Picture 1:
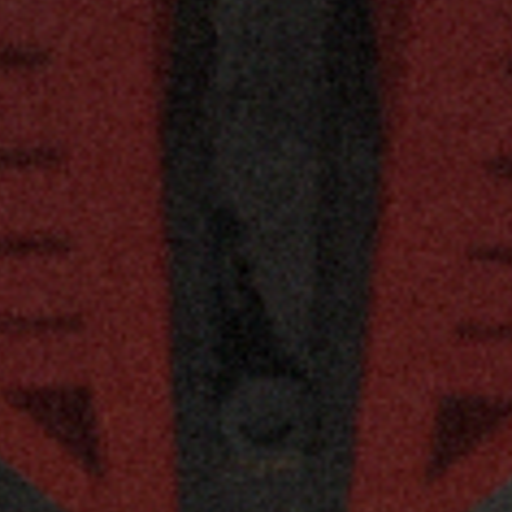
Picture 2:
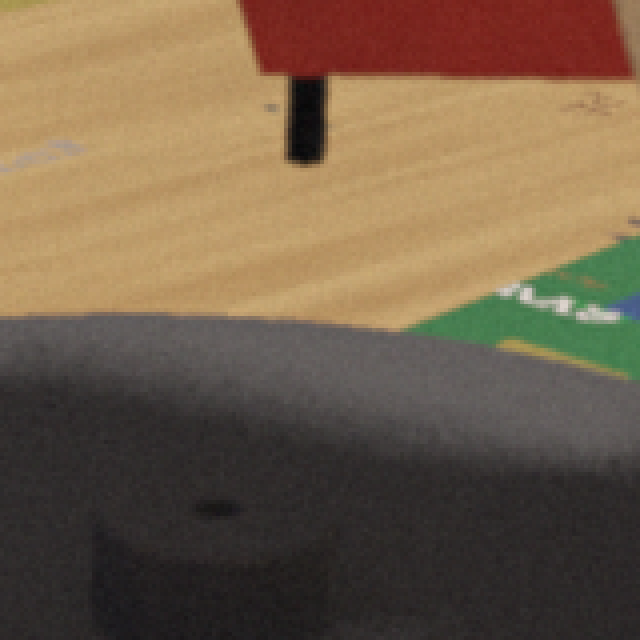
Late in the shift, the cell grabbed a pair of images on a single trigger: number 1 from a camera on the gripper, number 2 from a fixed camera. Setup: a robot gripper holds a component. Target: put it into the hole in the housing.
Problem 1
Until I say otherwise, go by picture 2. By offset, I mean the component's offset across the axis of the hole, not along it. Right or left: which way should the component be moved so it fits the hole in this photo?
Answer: left
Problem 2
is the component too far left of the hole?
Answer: no
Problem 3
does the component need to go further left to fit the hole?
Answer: yes
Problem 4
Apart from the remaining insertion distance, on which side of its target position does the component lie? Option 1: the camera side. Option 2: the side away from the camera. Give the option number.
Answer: 1
